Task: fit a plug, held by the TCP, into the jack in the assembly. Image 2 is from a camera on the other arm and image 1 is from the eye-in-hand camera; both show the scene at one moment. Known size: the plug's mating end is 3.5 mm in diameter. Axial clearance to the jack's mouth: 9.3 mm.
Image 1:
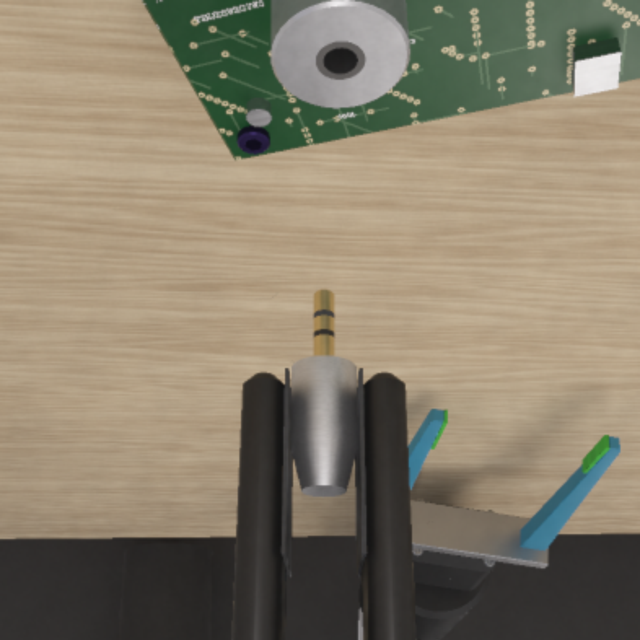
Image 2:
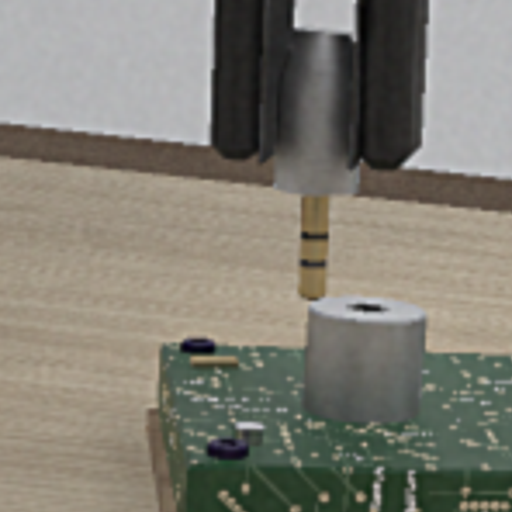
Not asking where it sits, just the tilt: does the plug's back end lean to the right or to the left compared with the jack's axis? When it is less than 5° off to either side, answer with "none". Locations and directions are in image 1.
none

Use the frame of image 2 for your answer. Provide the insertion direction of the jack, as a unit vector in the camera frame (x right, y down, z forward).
[-0.10, 0.98, 0.19]

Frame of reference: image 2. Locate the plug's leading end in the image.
(311, 298)

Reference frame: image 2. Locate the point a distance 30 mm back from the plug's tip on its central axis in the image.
(321, 62)

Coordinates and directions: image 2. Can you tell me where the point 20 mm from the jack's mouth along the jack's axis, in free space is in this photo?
(378, 172)

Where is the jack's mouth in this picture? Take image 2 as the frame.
(368, 308)

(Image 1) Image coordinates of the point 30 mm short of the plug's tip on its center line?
(324, 465)

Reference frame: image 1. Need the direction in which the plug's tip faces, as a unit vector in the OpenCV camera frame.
[0.00, -0.92, 0.38]

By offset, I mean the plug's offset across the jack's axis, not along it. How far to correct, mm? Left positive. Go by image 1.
-3.5 mm

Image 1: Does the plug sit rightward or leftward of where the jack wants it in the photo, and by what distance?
Leftward, 3.5 mm

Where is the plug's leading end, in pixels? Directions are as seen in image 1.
(324, 292)

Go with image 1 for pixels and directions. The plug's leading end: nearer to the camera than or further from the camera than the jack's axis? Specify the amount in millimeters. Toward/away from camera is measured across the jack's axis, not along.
further, 41.0 mm

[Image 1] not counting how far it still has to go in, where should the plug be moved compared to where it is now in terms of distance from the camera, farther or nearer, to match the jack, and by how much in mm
nearer, 41.0 mm

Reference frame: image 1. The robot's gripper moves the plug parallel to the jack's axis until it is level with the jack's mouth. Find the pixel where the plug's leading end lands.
(322, 244)

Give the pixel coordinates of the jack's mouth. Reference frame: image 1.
(340, 60)

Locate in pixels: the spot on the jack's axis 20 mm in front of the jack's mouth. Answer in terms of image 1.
(346, 195)

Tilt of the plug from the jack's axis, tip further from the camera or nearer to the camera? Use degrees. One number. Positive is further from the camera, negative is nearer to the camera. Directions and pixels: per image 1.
0

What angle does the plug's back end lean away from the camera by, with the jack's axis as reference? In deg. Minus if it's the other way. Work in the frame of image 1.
0

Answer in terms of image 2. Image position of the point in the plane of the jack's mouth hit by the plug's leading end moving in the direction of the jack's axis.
(307, 369)

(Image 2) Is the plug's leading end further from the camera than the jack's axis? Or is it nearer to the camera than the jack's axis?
nearer

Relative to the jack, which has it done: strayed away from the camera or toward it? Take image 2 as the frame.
toward
